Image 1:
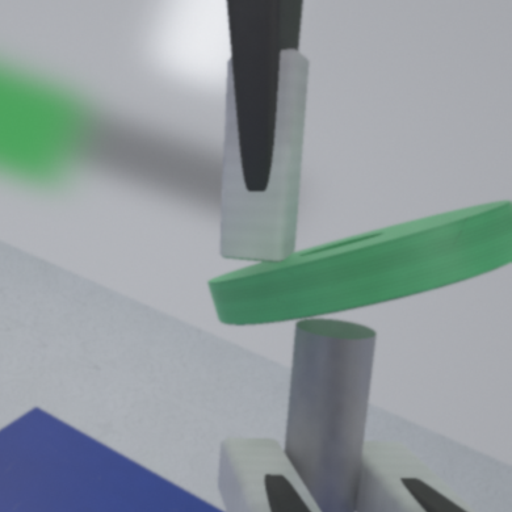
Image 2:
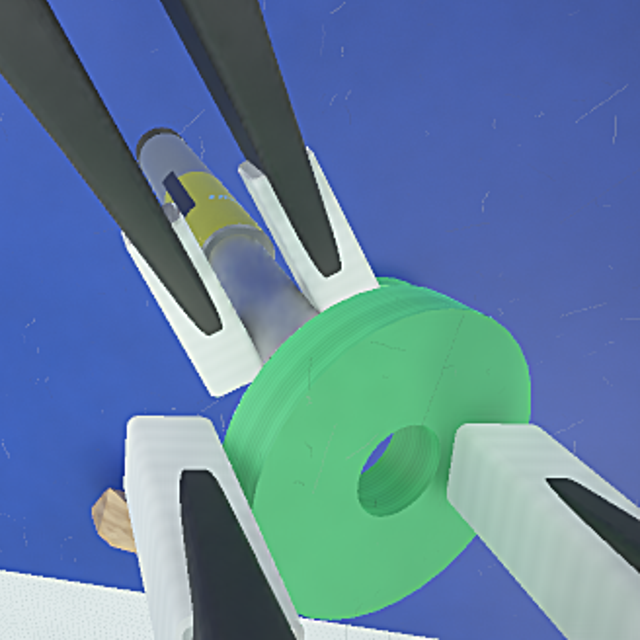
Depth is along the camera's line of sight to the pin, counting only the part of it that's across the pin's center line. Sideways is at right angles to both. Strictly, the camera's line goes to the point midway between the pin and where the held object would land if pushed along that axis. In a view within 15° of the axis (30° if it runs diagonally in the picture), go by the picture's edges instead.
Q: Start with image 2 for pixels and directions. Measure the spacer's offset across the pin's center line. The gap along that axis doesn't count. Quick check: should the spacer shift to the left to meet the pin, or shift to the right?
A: It should shift to the right.

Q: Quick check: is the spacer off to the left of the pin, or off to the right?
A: It's off to the left.

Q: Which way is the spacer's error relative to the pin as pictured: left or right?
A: Left

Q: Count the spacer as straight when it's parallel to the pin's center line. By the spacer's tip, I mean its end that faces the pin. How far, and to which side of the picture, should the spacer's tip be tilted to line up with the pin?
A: 16° to the right

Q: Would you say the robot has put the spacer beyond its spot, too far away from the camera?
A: No

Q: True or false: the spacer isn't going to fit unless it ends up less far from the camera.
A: False

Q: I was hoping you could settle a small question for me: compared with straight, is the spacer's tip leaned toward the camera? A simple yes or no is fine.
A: Yes

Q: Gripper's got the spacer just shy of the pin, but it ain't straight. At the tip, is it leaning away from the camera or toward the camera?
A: Toward

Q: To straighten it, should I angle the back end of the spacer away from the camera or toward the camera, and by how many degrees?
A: Toward the camera, 13 degrees
